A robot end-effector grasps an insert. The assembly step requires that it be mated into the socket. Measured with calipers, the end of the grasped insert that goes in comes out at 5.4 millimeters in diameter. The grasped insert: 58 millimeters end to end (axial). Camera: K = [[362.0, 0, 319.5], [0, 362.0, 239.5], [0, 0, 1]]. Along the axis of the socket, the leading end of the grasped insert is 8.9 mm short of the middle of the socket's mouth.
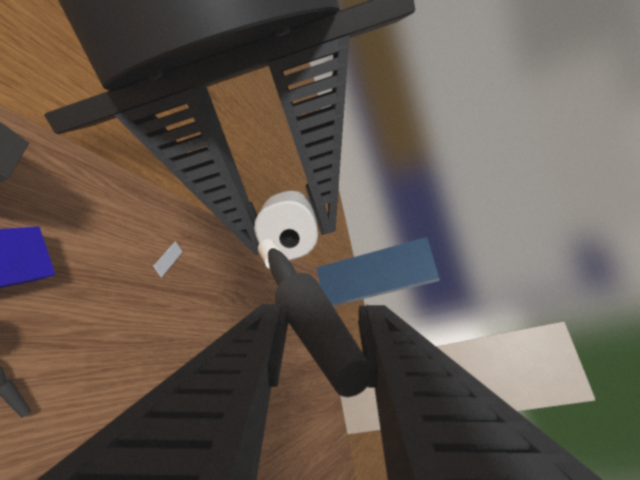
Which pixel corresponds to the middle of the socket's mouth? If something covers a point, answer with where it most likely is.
(289, 238)
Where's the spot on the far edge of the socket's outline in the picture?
(287, 247)
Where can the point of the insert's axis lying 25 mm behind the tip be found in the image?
(291, 284)
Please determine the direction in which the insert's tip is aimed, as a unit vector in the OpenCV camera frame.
[-0.35, -0.32, 0.88]
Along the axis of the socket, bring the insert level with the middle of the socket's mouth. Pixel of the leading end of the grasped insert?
(270, 238)
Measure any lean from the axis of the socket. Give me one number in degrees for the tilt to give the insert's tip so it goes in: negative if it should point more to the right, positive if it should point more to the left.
-19°
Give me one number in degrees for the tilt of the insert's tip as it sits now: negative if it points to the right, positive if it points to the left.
+19°
